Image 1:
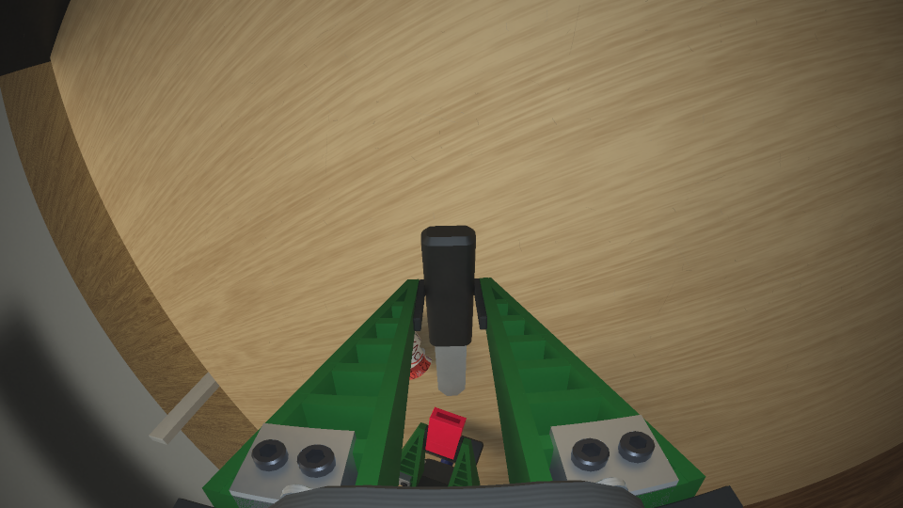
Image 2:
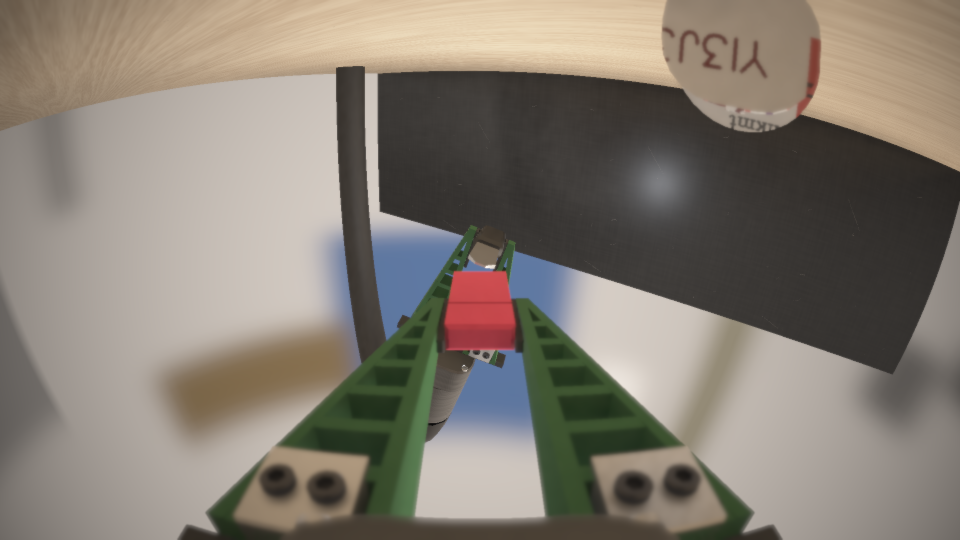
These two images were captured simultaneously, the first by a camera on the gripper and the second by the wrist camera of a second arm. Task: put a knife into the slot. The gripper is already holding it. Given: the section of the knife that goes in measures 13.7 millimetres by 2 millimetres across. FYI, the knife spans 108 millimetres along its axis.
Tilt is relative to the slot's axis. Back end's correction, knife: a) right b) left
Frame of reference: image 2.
b
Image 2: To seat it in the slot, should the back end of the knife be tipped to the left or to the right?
left
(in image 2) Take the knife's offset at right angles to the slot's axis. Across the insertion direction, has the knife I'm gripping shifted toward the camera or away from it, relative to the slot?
It has shifted away from the camera.
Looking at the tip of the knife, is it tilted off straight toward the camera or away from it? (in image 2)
Toward
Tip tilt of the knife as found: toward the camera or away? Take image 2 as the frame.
As found, the tip is tilted 6.0° toward the camera.
